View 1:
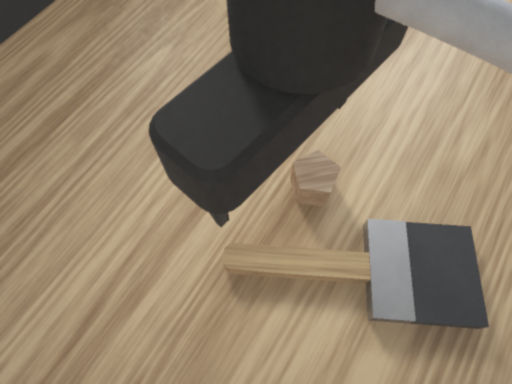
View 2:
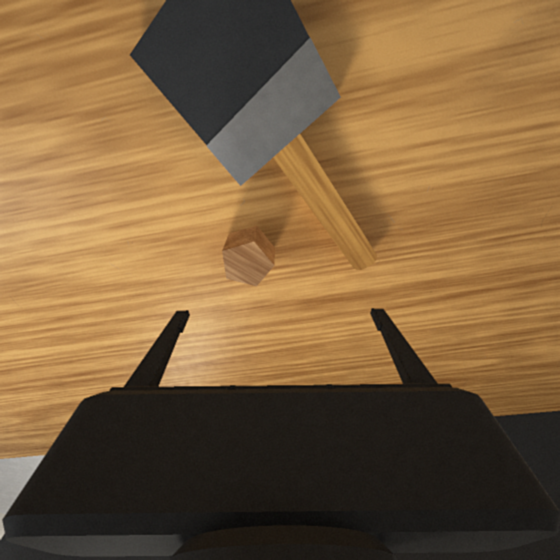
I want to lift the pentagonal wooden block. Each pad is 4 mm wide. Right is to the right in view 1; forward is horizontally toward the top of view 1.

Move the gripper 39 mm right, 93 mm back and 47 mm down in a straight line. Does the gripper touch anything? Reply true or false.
true
